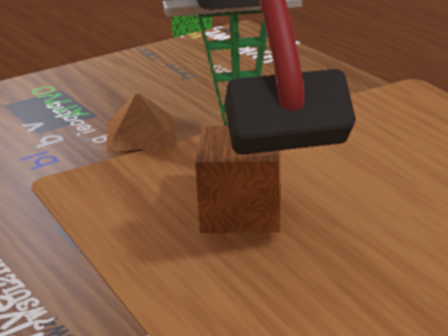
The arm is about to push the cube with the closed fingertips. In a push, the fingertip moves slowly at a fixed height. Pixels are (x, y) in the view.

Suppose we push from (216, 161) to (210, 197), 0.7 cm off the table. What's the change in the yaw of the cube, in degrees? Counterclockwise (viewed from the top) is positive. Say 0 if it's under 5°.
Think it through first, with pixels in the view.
In the view, it goes mostly down.
The center of mass is at (240, 178). Projected to the push's height, it's at (241, 202).
The push's line passes left of the center of mass.
Pushing down, left of the center of mass, turns it counterclockwise.
Answer: 24
